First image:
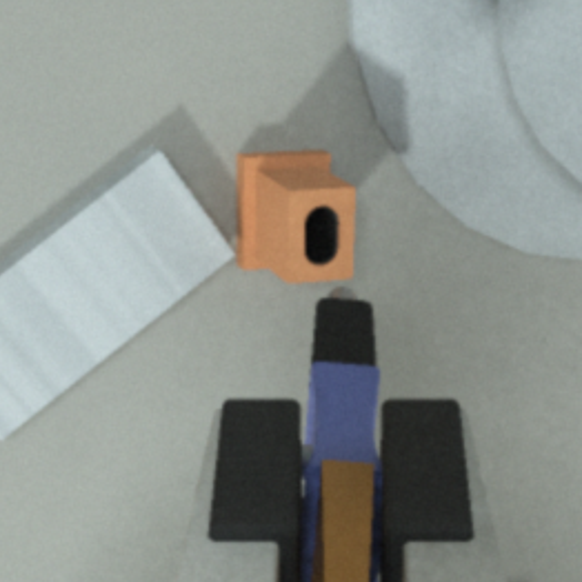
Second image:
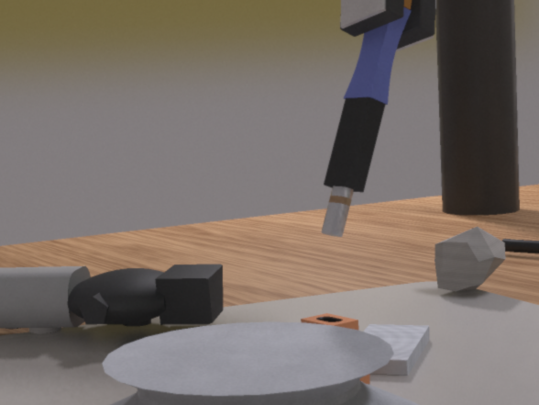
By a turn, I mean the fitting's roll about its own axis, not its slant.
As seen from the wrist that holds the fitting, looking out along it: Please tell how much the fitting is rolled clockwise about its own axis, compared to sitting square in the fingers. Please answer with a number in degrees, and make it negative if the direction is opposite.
5
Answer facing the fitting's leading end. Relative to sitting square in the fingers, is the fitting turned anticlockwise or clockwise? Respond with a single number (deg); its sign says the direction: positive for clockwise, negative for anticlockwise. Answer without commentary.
-5
